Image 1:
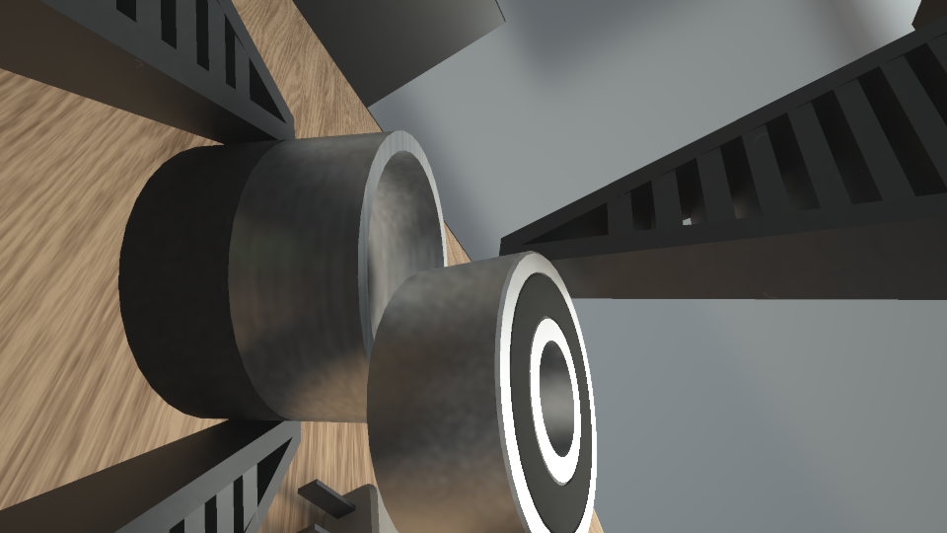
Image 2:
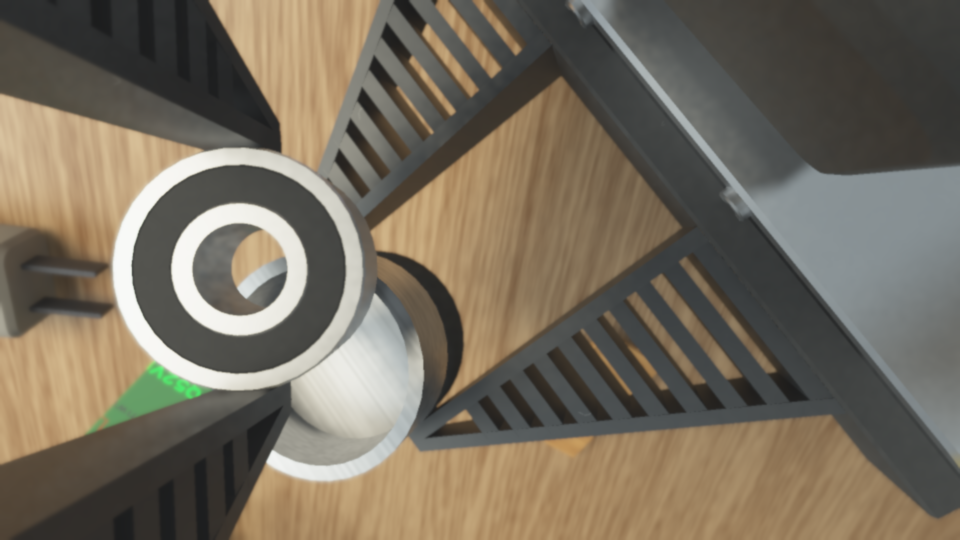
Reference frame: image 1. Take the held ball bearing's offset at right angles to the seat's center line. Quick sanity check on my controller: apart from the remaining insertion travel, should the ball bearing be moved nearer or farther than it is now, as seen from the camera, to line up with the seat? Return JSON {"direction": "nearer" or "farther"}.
{"direction": "farther"}
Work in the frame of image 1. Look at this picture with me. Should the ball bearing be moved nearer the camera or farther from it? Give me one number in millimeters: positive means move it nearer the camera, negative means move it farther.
-5 mm
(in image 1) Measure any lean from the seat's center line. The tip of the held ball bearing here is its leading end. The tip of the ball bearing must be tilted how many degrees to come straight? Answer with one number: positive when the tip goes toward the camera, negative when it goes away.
+14°
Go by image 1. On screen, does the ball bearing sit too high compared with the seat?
No
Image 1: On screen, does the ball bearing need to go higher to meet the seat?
Yes
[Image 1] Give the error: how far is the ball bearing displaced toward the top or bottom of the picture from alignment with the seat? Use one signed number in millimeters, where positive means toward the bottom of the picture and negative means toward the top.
+14 mm
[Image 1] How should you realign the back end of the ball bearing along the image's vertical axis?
Tilt it down
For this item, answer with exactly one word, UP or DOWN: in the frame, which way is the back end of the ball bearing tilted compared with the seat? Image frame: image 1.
UP
